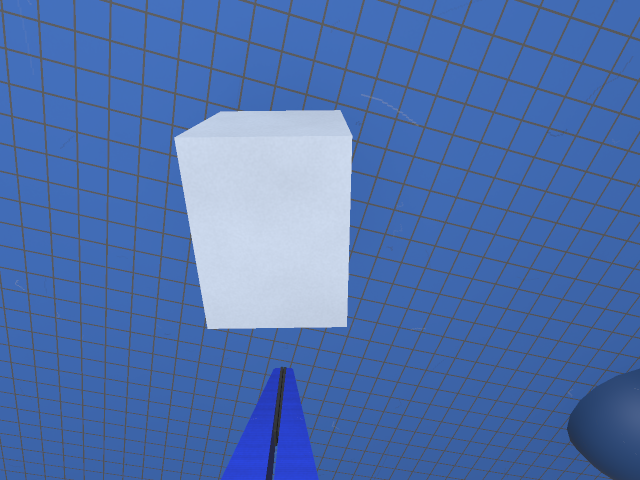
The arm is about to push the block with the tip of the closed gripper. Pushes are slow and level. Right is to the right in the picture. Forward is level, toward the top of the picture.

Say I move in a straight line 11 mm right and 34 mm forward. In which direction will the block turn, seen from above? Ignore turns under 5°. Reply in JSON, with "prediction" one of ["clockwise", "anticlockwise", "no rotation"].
{"prediction": "anticlockwise"}

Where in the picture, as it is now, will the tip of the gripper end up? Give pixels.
(312, 294)

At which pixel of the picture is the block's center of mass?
(279, 211)

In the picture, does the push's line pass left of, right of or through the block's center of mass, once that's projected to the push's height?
Right of it

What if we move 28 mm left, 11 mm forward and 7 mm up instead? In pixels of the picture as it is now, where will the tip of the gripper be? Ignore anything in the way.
(196, 364)

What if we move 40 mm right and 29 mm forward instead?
(404, 305)

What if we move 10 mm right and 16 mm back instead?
(311, 405)

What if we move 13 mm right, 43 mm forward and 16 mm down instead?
(320, 246)
